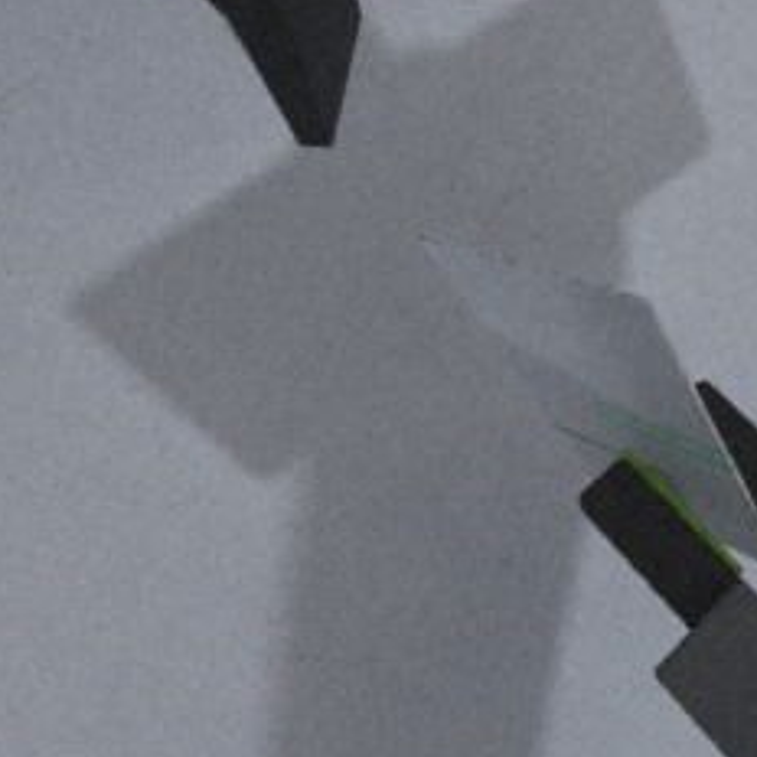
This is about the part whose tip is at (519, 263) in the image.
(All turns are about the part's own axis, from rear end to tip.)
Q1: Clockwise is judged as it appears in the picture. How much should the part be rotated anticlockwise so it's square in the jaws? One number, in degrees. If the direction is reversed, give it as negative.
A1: -14

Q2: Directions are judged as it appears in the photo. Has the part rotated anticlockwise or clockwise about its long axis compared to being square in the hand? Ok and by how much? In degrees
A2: anticlockwise, 14 degrees

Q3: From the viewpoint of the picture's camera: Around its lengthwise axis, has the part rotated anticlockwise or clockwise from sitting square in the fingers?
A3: anticlockwise

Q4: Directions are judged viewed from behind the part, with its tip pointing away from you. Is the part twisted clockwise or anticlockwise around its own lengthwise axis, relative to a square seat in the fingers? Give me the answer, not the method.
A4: clockwise
